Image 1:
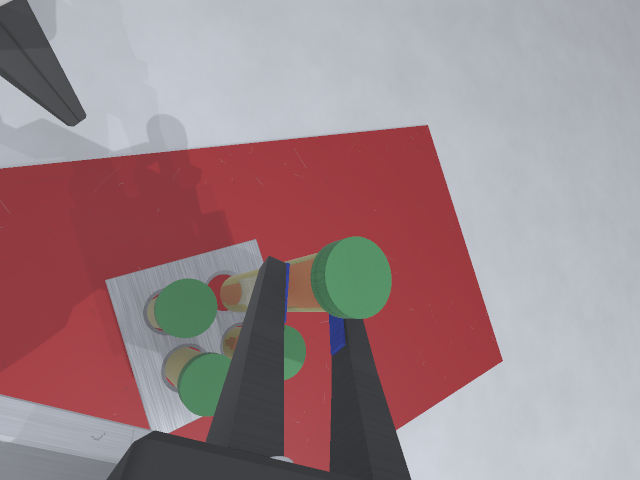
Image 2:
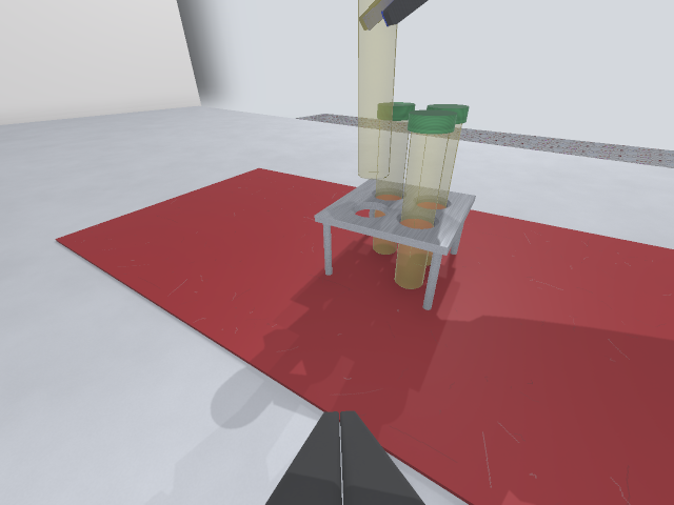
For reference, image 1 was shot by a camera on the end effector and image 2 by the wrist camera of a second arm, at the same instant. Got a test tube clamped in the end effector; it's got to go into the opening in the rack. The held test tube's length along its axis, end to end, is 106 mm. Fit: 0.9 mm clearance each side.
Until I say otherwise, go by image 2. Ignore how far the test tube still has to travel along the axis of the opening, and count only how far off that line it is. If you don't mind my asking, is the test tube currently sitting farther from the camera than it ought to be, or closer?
farther
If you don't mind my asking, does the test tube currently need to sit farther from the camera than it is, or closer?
closer
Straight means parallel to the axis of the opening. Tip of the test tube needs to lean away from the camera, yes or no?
Yes
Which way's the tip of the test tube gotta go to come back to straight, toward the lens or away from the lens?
Away
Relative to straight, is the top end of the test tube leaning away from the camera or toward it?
It leans 2 degrees away from the camera.
